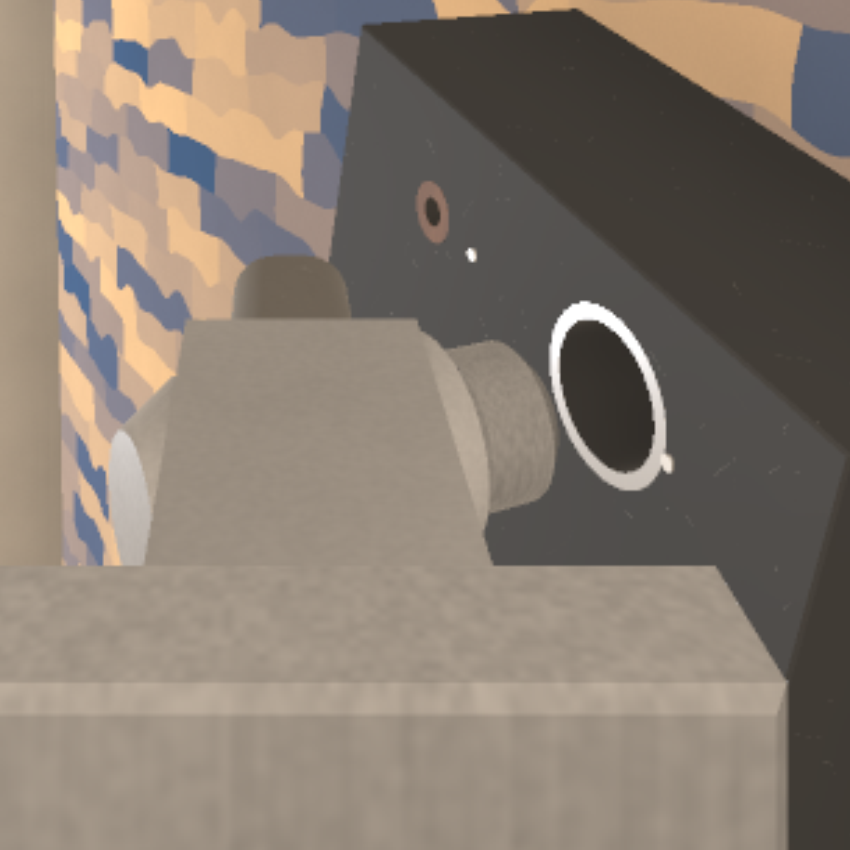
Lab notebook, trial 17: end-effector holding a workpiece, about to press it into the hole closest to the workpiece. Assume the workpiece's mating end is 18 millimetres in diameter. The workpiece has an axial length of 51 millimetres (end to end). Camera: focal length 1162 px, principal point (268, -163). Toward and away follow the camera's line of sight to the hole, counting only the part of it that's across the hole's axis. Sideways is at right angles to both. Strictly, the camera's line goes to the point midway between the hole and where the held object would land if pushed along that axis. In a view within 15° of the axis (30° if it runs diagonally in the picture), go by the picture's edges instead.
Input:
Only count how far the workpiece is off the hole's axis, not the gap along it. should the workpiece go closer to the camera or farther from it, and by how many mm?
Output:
farther from the camera, 1.0 mm
